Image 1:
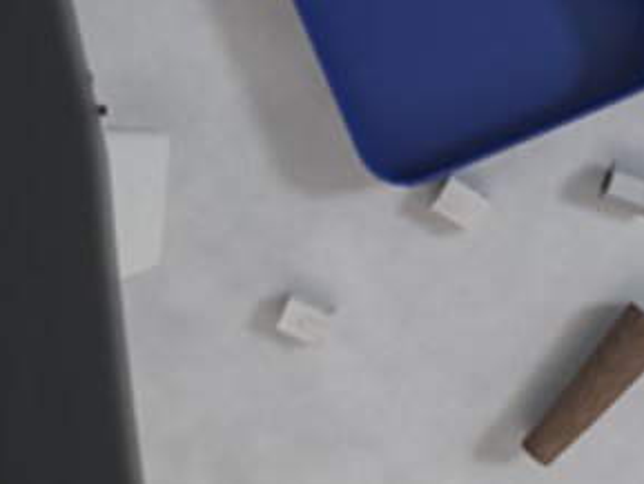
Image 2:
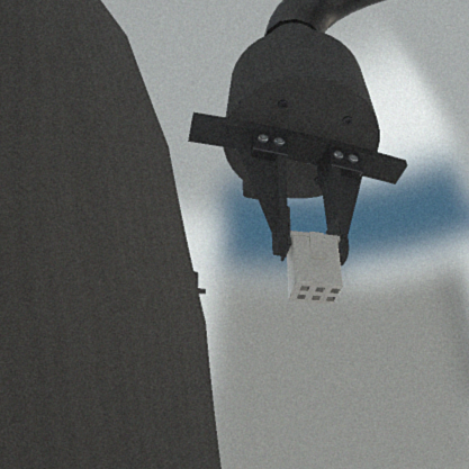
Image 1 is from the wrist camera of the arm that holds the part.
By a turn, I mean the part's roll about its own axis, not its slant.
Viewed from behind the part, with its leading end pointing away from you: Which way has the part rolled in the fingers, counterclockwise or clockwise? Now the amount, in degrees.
clockwise, 5°

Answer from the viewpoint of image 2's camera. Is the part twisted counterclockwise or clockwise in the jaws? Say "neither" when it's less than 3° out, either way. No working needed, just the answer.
counterclockwise

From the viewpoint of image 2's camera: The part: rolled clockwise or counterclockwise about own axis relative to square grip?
counterclockwise
